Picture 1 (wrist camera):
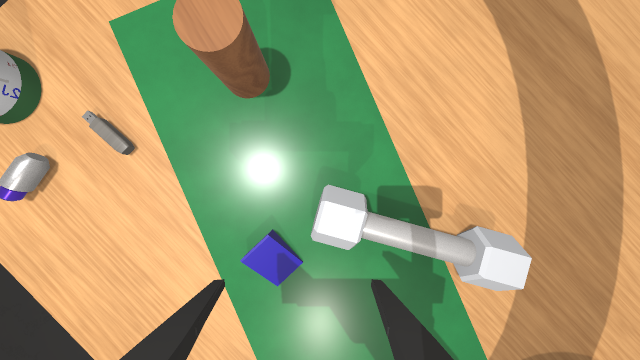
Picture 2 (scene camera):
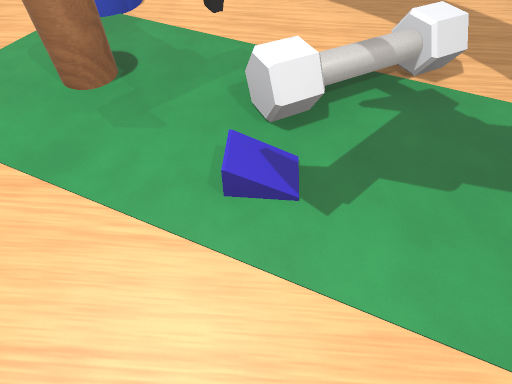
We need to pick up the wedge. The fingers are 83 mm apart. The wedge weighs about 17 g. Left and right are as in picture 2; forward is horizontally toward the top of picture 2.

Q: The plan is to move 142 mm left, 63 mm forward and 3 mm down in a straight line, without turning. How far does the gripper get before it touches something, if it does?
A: All the way
